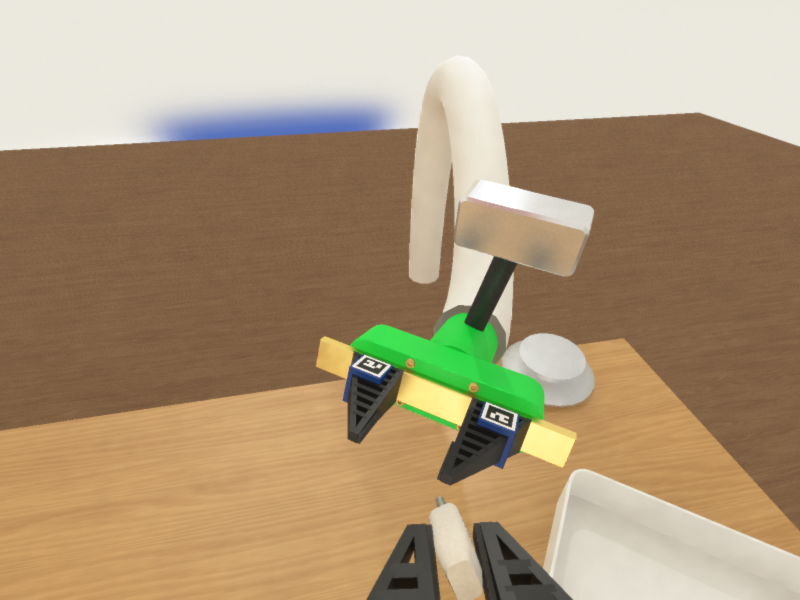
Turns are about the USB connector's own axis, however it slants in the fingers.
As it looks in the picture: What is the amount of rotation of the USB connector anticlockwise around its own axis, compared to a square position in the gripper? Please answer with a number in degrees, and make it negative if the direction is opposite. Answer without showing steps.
23.7
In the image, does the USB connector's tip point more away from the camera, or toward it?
Away
